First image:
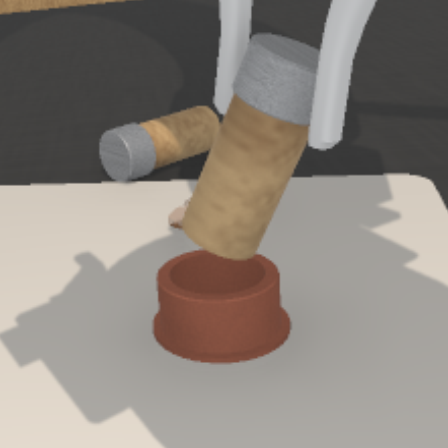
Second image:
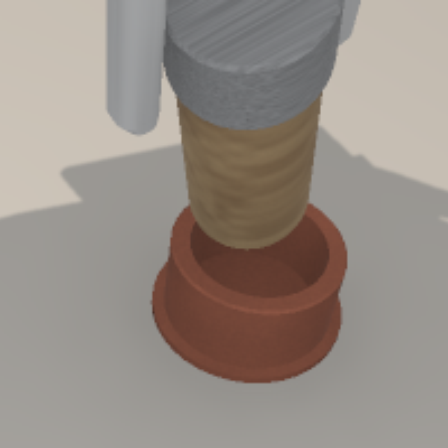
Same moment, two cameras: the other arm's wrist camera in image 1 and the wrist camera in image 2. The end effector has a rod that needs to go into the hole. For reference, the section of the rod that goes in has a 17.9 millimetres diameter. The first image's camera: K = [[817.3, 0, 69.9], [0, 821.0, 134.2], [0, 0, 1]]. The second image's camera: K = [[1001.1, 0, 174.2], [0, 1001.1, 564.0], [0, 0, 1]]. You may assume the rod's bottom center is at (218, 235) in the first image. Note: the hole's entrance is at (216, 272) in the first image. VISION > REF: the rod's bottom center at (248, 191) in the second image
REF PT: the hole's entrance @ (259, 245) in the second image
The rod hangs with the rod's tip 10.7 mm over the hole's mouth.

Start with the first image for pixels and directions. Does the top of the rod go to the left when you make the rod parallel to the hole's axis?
Yes

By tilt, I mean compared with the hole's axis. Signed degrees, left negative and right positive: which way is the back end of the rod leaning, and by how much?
+24°

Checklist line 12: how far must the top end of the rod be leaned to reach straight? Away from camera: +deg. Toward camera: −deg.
6°

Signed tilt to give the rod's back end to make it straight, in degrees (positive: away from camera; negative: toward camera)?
+6°

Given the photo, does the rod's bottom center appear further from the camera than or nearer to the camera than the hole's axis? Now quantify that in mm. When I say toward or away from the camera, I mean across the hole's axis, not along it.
Nearer, 3.4 mm

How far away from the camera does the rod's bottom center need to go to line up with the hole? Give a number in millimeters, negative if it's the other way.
3.4

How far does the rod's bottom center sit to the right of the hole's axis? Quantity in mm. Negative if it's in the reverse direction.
1.0
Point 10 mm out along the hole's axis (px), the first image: (214, 232)
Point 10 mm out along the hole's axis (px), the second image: (270, 194)
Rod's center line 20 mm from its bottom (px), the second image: (248, 116)
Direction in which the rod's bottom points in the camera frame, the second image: [0.07, 0.11, 0.99]
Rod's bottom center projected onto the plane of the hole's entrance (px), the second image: (238, 246)
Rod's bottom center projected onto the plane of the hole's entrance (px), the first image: (221, 278)
